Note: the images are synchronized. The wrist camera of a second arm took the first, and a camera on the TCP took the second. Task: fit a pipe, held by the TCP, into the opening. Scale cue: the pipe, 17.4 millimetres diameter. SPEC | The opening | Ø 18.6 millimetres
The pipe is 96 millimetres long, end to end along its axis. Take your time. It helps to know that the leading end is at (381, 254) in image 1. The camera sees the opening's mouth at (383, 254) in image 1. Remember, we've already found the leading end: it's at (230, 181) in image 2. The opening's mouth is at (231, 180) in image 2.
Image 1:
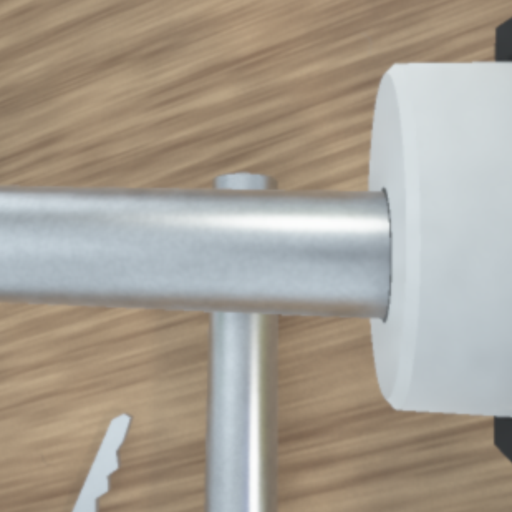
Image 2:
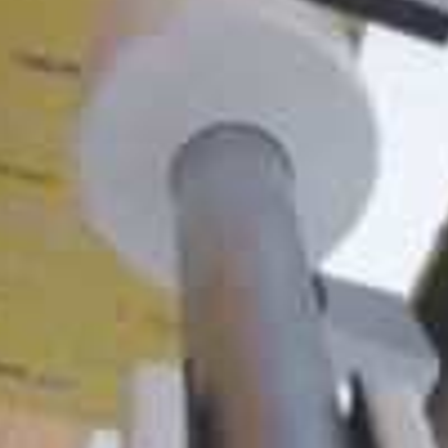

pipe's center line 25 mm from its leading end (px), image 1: (204, 249)
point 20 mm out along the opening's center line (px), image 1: (240, 250)
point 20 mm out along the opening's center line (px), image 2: (237, 232)
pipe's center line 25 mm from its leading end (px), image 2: (240, 248)
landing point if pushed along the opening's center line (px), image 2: (230, 180)
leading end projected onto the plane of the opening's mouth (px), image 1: (383, 254)
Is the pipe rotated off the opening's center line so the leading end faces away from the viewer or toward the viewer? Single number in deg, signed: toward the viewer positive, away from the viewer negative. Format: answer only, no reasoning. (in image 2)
0
